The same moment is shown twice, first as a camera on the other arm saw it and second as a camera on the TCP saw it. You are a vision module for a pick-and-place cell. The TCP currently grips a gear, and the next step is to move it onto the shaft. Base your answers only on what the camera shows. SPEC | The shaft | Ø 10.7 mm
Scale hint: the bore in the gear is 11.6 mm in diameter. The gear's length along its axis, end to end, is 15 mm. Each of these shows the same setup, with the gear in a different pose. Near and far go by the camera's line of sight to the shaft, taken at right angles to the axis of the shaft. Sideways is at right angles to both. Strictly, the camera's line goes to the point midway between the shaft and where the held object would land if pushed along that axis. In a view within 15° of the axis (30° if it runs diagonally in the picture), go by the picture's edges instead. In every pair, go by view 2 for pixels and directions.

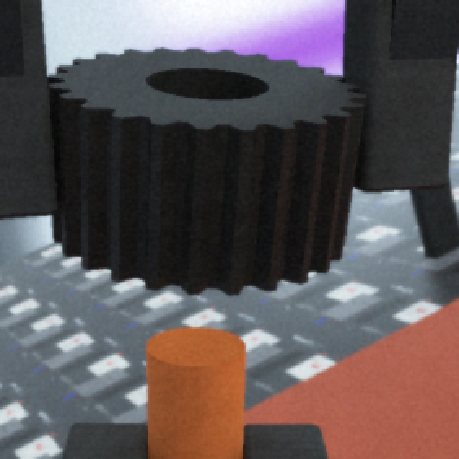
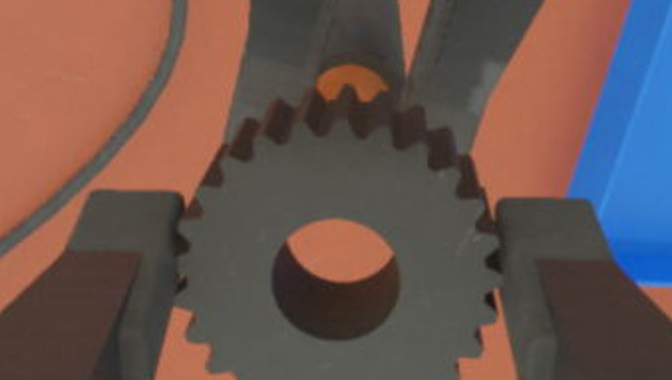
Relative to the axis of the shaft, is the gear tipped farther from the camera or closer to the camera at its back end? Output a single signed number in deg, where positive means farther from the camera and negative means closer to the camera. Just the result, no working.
-6
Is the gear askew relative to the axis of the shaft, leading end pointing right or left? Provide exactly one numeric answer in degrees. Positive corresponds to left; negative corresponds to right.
-2
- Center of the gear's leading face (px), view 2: (342, 228)
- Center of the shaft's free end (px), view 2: (346, 178)

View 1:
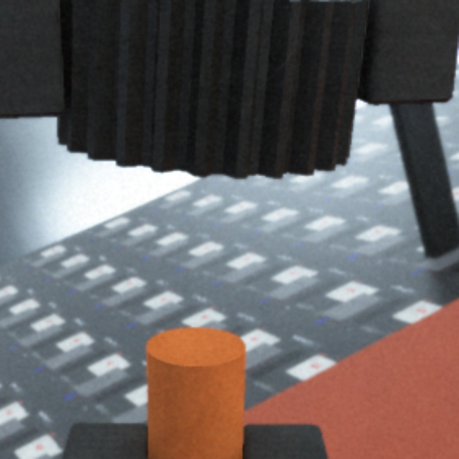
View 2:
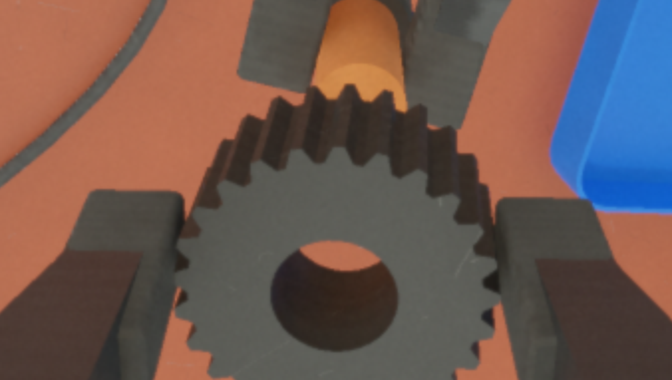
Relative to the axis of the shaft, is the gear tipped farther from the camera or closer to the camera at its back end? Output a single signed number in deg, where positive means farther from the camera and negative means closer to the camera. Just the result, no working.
0
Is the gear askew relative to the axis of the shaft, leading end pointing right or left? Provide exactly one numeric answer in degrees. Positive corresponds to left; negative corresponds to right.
-4
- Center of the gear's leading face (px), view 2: (344, 220)
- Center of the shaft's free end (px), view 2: (359, 107)

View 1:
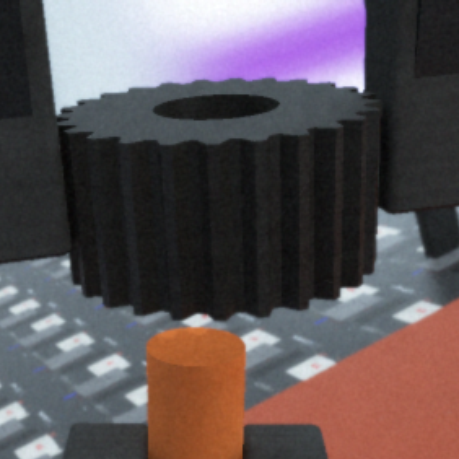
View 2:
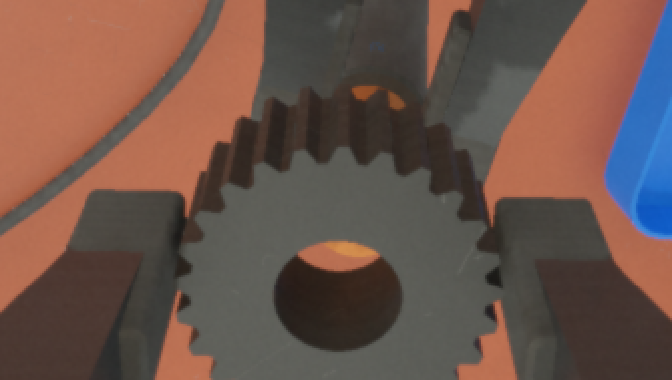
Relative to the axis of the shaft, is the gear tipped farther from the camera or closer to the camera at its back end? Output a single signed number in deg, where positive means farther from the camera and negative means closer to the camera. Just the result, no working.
-1
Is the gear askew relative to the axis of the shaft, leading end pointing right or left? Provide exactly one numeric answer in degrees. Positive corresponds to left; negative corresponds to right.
+3
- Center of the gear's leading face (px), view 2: (339, 220)
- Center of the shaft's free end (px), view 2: (357, 215)

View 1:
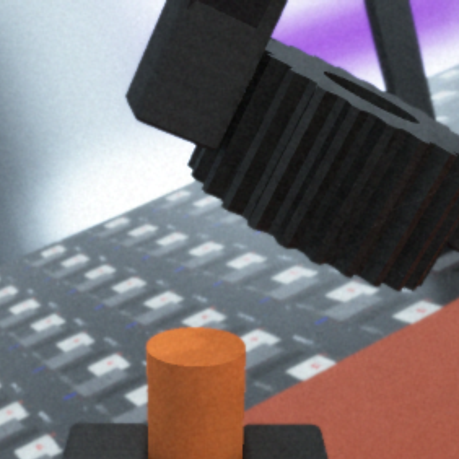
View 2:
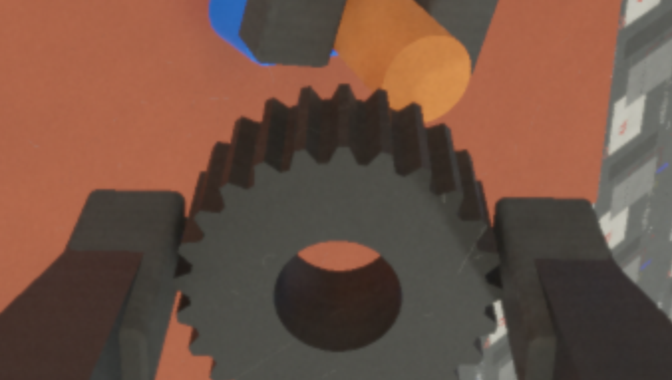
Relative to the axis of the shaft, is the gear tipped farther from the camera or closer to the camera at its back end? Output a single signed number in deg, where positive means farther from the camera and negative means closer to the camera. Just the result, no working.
-21
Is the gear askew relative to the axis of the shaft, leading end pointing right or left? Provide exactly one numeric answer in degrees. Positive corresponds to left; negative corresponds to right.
-14
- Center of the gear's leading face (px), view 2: (339, 220)
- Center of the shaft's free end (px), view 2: (427, 80)
